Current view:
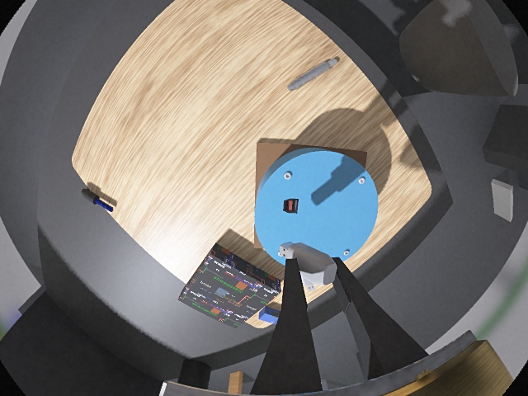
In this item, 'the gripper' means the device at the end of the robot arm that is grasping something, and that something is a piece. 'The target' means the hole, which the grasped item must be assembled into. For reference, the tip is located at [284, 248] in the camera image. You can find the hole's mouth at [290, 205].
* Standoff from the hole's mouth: 24.9 mm
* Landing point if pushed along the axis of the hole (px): [281, 229]
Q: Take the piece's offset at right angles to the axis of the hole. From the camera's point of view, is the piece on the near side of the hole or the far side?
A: The far side.
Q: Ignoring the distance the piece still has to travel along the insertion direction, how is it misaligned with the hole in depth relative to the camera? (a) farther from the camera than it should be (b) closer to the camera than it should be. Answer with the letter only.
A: a
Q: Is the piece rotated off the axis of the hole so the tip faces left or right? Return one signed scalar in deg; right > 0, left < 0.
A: -28
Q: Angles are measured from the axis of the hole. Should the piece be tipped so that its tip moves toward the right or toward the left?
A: Its tip should move toward the right.
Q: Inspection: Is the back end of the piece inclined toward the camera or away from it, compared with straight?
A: The back end is inclined 6° toward the camera.
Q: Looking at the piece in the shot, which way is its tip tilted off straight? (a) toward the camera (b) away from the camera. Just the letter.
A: b
